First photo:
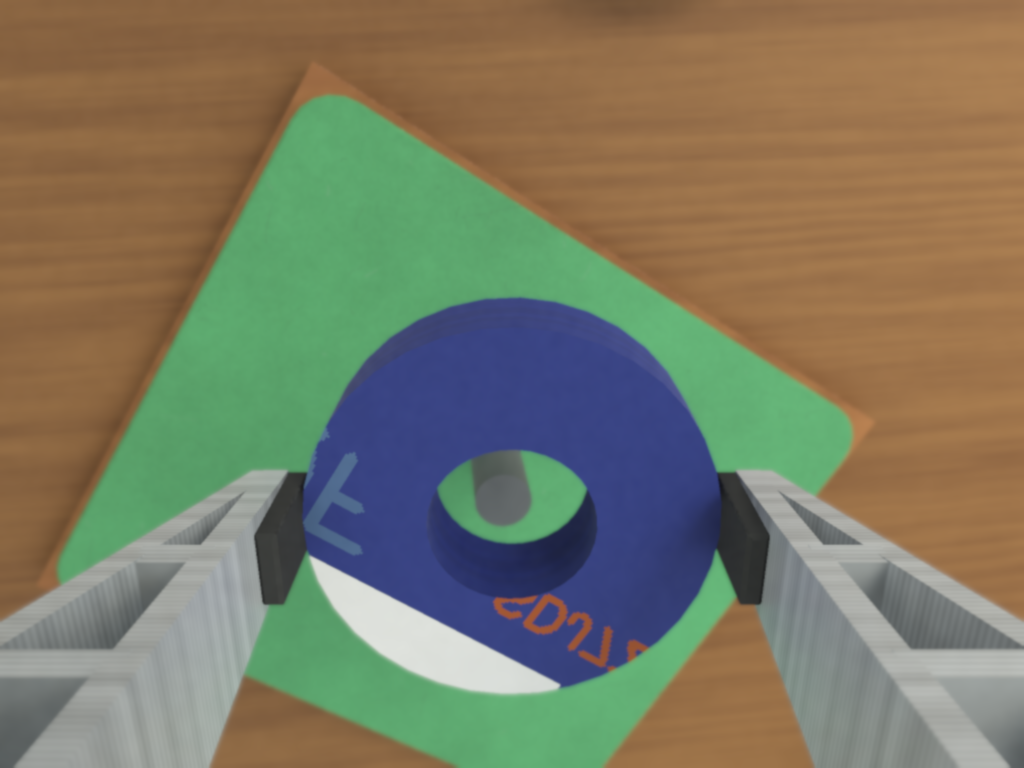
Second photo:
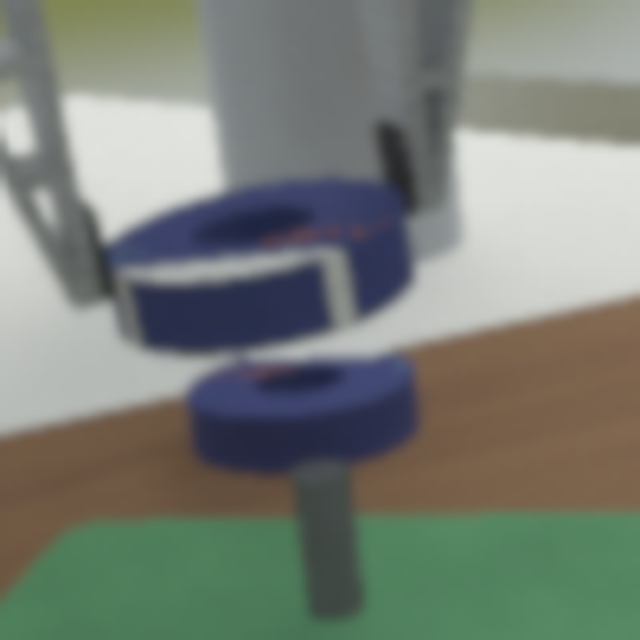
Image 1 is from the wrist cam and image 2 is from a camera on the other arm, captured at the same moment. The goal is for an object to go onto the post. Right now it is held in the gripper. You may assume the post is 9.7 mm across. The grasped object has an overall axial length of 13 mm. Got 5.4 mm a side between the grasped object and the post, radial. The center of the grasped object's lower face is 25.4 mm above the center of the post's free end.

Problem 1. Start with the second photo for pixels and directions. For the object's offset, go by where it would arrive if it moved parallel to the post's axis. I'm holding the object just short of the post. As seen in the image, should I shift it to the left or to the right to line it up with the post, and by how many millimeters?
To the right, 5.3 mm
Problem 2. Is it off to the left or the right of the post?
left
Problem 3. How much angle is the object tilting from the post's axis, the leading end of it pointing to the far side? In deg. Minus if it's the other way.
4
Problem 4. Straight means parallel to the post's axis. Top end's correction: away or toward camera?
away
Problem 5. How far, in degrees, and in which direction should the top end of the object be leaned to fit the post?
4° to the right
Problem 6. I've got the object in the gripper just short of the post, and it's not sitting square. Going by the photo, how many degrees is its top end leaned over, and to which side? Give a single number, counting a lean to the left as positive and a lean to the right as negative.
4°
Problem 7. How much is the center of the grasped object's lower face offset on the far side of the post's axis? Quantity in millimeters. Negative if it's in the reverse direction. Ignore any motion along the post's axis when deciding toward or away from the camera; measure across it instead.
15.5
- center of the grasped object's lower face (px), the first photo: (511, 477)
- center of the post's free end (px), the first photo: (503, 500)
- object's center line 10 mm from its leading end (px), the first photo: (511, 514)
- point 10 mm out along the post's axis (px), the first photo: (508, 529)
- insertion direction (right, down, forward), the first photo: [-0.09, -0.32, 0.94]
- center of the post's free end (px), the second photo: (320, 471)
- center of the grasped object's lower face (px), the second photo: (267, 299)
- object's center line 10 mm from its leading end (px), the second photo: (256, 242)
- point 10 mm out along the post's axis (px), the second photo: (313, 412)
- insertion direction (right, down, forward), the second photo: [0.11, 0.95, 0.28]
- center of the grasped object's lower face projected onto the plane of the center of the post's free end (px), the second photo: (284, 444)
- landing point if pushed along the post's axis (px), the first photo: (498, 411)
